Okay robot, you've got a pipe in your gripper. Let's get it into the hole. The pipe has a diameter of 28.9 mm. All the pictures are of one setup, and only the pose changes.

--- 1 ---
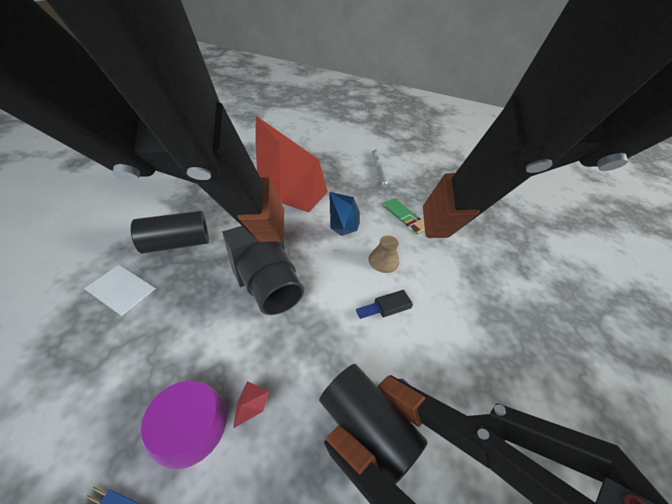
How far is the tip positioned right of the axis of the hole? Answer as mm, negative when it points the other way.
5
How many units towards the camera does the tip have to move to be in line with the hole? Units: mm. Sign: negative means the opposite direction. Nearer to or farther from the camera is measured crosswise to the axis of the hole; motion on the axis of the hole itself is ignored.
1
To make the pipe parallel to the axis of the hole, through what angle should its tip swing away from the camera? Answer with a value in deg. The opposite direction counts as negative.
3
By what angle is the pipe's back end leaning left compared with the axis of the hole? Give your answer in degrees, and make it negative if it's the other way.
-11
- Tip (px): x=338, y=382
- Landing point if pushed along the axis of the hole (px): x=289, y=296

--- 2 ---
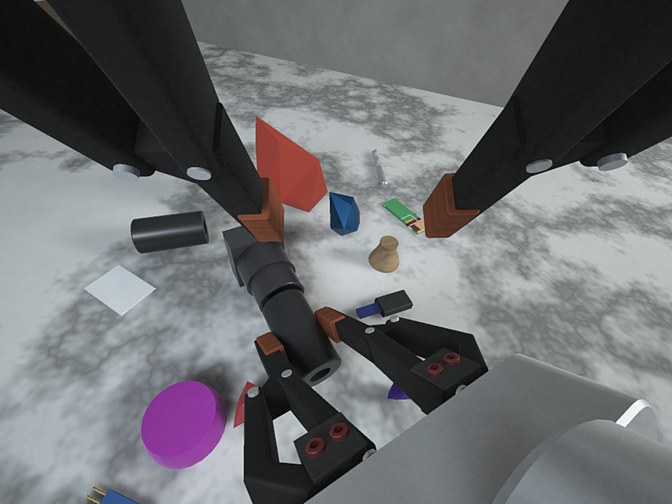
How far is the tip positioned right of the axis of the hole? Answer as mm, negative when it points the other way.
-1
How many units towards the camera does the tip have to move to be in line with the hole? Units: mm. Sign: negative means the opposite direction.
-5
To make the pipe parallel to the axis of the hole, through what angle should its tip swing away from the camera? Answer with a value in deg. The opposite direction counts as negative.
0
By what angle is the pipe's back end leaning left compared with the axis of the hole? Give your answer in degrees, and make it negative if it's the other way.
1
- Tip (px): x=283, y=304
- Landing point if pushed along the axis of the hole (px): x=279, y=296

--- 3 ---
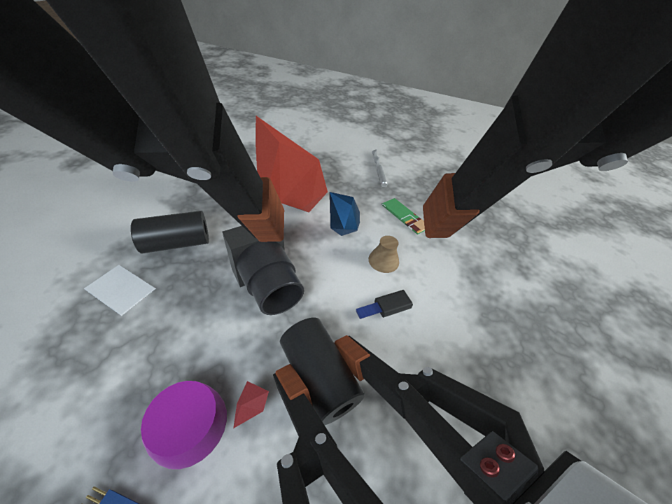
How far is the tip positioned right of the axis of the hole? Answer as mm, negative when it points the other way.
0
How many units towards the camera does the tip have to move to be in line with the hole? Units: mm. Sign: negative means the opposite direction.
0
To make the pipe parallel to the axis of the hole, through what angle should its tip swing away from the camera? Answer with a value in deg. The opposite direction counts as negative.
0
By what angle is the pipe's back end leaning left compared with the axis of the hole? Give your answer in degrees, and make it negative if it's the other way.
0
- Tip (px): x=300, y=332
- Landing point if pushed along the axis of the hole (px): x=282, y=299

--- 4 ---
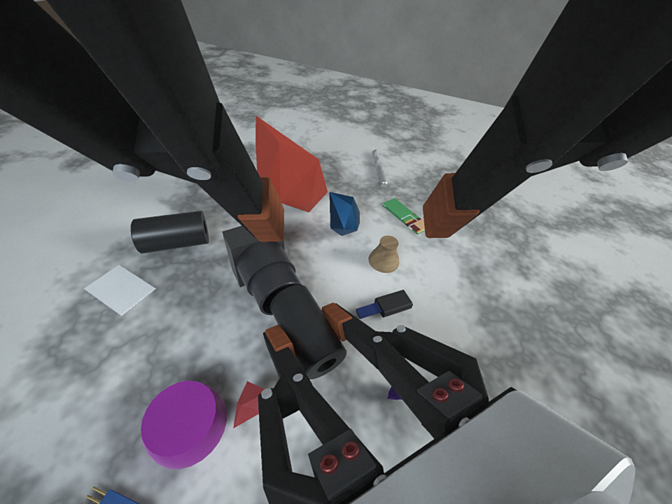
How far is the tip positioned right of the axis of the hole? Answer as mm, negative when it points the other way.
4
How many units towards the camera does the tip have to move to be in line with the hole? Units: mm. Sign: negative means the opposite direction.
1
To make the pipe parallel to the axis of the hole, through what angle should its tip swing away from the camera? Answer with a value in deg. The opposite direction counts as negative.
0
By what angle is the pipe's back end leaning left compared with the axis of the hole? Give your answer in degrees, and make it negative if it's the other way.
0
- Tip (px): x=289, y=299
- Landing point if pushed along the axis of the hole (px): x=288, y=297

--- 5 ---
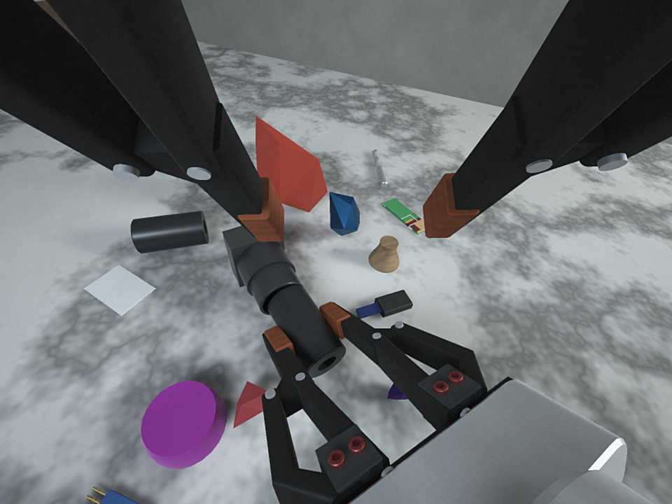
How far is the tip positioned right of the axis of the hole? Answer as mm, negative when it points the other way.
2
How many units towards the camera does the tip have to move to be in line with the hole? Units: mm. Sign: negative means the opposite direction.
2
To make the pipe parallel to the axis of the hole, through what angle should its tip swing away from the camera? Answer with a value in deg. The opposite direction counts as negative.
1
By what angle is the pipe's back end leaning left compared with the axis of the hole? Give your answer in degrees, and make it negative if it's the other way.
-3
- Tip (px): x=287, y=300
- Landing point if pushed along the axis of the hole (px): x=286, y=299

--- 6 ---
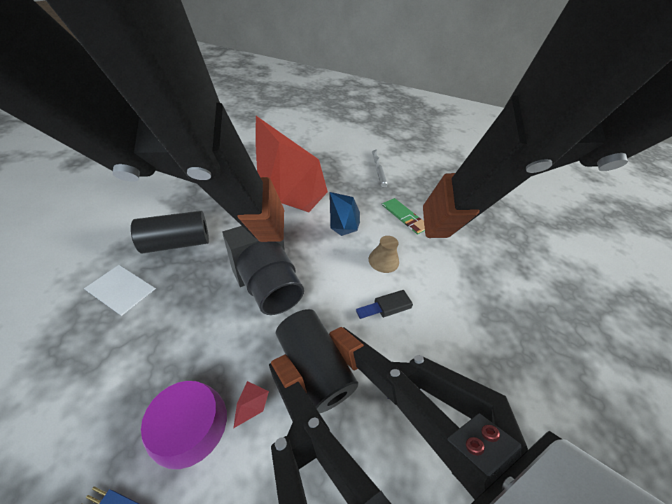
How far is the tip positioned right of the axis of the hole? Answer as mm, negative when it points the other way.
0
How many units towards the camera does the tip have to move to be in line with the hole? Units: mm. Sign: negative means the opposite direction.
0
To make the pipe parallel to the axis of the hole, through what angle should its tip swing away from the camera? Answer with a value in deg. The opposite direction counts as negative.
0
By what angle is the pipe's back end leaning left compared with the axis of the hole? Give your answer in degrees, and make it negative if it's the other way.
0
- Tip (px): x=296, y=324
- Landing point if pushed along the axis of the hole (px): x=282, y=299

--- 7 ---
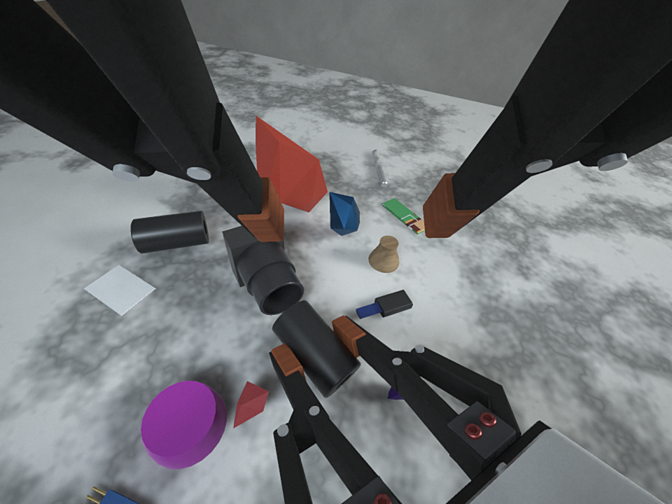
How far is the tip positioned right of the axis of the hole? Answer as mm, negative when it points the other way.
-1
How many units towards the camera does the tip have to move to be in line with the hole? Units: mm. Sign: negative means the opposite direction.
-2
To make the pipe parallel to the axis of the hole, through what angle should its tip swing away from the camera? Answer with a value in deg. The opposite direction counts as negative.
9
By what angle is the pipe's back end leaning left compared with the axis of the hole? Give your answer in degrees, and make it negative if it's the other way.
-10
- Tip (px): x=290, y=316
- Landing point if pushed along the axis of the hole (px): x=281, y=298

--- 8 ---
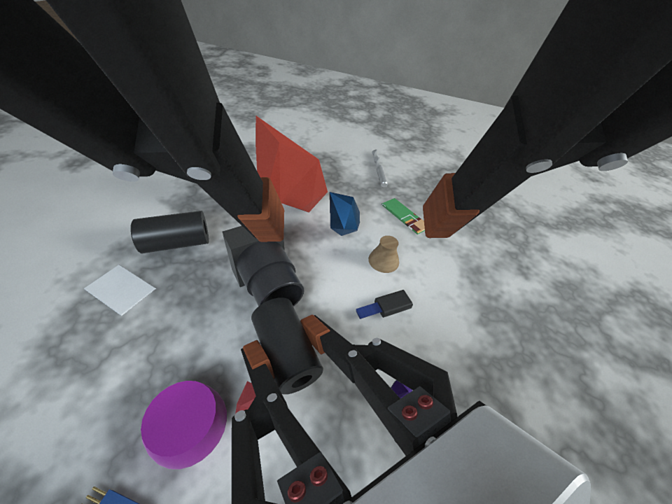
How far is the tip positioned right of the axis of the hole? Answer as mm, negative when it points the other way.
-10
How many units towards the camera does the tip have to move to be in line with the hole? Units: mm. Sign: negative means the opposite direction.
5
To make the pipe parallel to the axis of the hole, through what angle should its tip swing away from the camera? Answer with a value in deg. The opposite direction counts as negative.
-1
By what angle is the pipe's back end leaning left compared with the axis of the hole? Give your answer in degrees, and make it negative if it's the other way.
3
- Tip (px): x=271, y=311
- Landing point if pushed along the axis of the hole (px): x=271, y=310
